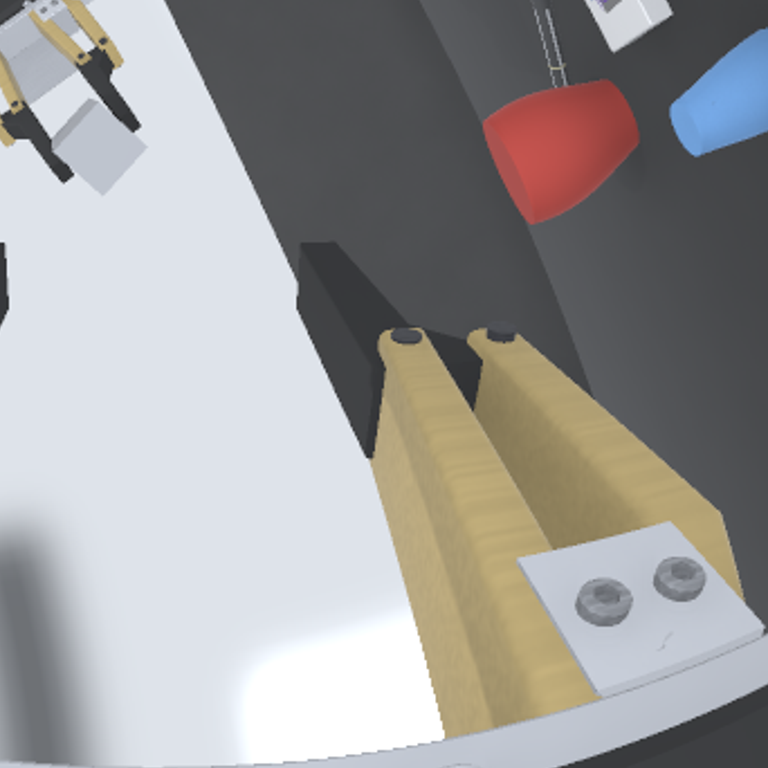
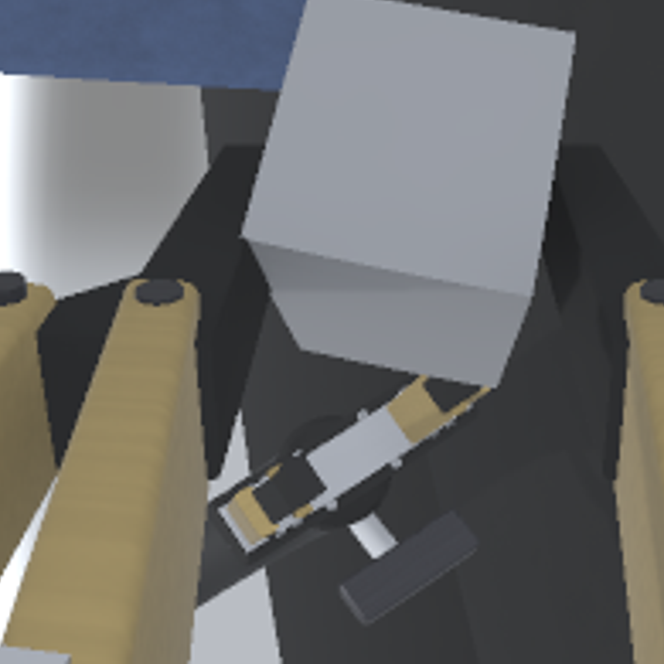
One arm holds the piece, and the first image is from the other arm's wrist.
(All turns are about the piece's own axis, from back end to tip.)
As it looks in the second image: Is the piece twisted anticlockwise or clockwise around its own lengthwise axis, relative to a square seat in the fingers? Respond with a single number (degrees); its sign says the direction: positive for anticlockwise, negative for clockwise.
-12
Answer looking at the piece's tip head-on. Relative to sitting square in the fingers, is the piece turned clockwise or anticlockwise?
Anticlockwise
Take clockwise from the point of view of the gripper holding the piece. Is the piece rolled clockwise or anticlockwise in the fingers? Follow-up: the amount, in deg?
Clockwise, 12°
